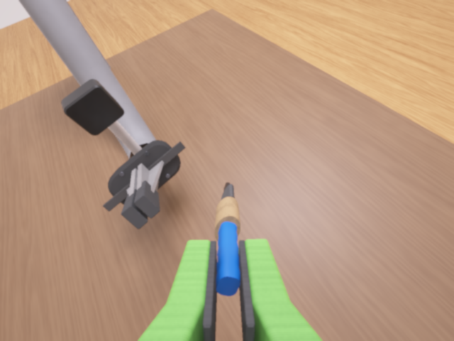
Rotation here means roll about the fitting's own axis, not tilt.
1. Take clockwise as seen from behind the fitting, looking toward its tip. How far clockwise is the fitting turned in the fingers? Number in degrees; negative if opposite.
+17
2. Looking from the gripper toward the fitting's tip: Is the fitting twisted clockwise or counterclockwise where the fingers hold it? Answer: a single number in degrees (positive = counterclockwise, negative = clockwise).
-17
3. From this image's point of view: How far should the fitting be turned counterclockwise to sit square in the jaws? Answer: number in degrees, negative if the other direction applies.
+17
